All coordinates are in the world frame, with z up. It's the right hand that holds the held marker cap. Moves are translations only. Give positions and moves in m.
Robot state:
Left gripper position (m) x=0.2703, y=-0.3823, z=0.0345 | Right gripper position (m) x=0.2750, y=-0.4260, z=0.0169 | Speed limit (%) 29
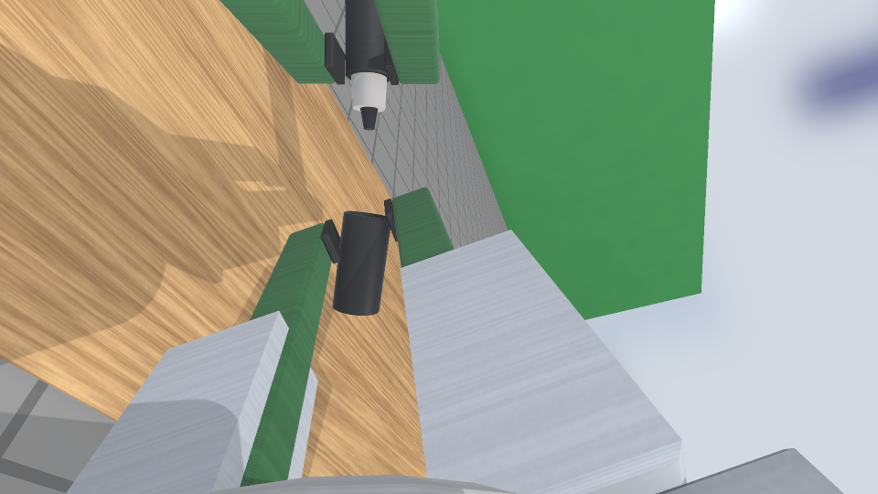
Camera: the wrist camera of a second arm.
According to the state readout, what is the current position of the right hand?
x=0.2750, y=-0.4260, z=0.0169
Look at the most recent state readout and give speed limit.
29%
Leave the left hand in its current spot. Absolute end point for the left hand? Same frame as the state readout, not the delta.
x=0.2703, y=-0.3823, z=0.0345
